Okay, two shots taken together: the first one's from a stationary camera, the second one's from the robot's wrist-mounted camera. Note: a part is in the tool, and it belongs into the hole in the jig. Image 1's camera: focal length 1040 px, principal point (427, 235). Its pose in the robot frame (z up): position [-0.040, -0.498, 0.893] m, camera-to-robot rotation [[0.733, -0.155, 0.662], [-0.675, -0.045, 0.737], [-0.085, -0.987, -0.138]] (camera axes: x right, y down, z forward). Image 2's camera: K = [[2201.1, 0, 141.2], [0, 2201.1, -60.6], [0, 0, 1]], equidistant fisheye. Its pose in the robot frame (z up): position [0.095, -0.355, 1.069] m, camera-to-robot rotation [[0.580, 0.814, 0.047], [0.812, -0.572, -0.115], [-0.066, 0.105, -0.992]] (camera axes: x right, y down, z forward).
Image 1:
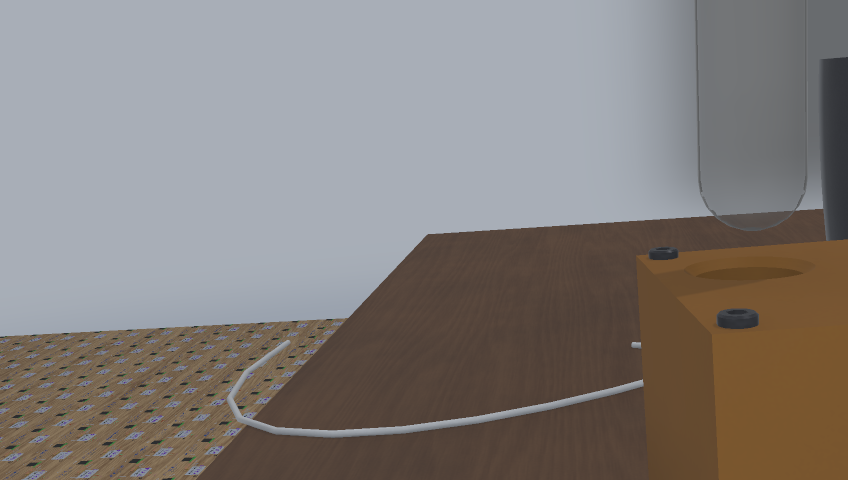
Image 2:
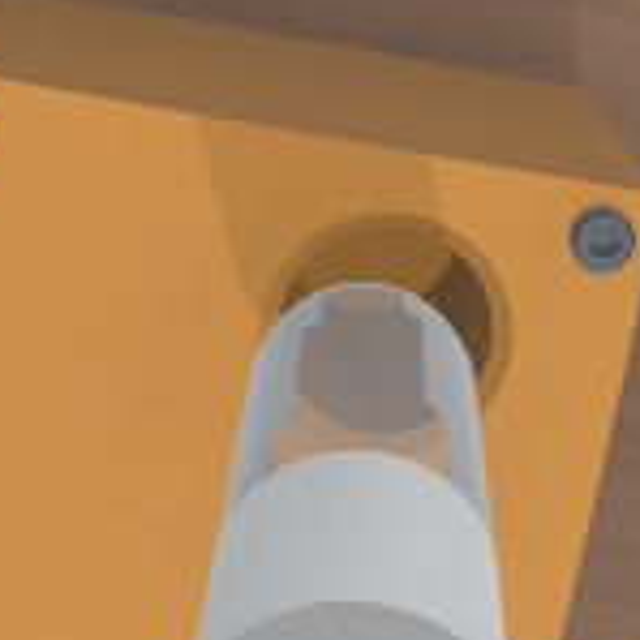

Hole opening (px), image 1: (748, 267)
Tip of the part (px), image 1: (752, 229)
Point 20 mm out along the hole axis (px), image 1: (744, 173)
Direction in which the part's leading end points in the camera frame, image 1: [0.07, 0.98, 0.18]
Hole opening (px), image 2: (386, 337)
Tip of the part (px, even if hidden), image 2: (363, 361)
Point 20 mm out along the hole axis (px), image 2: (394, 396)
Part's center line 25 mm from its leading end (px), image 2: (359, 447)
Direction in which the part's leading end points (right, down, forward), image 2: [0.11, -0.12, 0.99]
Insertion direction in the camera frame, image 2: [0.07, -0.11, 0.99]
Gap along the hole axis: 8.6 mm
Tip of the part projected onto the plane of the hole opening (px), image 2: (360, 337)
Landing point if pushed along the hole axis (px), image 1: (754, 269)

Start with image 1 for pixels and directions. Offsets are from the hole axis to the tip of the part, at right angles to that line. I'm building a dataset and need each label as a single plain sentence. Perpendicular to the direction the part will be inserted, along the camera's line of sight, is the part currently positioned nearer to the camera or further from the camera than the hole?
It is positioned nearer to the camera.

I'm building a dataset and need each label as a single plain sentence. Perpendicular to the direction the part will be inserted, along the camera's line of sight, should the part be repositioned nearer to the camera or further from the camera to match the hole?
It should be repositioned further from the camera.

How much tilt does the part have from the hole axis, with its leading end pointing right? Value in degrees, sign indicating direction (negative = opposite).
-2

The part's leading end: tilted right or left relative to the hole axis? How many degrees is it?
2° left

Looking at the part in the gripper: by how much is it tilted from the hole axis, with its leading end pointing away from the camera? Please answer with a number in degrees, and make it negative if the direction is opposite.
+2

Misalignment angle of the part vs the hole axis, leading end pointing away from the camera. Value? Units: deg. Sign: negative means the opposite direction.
+2
